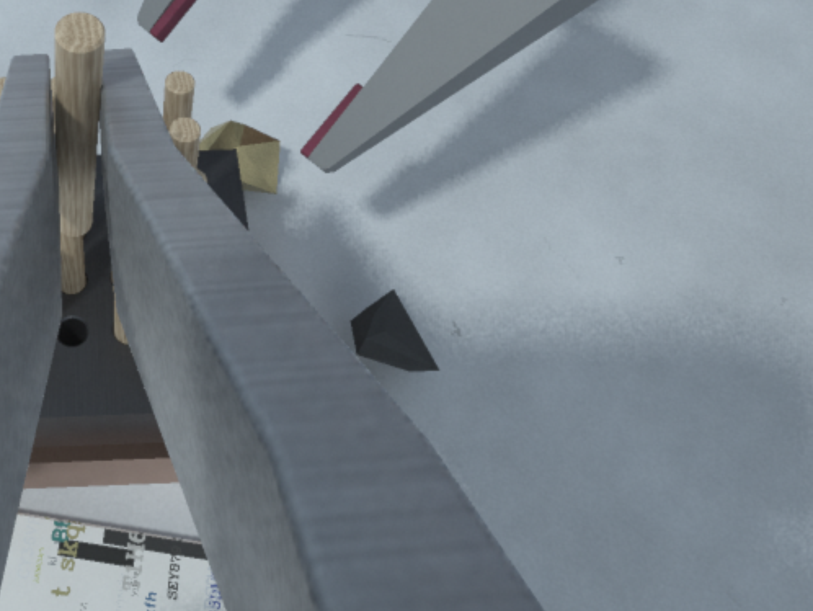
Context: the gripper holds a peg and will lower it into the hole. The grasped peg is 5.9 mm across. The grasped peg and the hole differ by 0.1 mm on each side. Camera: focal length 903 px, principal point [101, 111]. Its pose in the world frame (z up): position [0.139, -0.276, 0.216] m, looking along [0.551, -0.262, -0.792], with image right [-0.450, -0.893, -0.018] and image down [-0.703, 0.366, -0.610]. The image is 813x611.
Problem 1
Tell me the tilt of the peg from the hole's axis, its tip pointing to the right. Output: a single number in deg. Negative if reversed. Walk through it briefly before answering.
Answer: Tip at [74, 221]
50 mm back along its center line: [79, 40]
If it were straight, that would be at [56, 6]
The difference has a component of 19.3 px to the right
At about 8.48 px/mm, that's 19.3 / 8.48 = 2.3 mm
Its top leans asin(2.3 / 50) = 3° that way, so its tip points to the left
Answer: -3

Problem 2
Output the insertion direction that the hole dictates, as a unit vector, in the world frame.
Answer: [0.00, 0.00, -1.00]

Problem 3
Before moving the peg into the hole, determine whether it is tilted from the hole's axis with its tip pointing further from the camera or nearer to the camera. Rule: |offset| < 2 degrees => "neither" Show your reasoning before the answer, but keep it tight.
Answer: If it were straight, the peg would be seen about 31° from end-on
It's seen about 25° from end-on
Its top leans 31 - 25 = 6° nearer to the camera, so its tip points further from the camera
Answer: further

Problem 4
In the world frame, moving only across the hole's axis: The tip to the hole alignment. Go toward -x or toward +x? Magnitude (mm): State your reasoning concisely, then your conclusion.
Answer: Move to the right ≈ -2.1 mm, along [-0.36, -0.93, 0.00]
Move further from the camera ≈ 1.1 mm, along [0.93, -0.36, 0.00]
x: -2.1 × -0.36 + 1.1 × 0.93 = 1.8 mm
Answer: +x, 1.8 mm

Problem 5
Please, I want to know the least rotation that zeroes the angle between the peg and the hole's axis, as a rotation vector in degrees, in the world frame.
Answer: [0, 7, 0]

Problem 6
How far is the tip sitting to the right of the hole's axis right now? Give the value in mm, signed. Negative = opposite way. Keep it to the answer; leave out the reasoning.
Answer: 2.1

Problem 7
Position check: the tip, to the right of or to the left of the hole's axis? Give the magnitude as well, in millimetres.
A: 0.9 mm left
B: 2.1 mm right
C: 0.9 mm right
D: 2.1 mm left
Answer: B

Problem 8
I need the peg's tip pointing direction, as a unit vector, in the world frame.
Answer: [0.12, 0.00, -0.99]

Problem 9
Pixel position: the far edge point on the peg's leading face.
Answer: [72, 205]

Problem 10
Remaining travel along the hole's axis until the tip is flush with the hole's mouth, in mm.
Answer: 44.9 mm

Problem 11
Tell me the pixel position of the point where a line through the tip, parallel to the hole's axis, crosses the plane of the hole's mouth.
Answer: [83, 335]
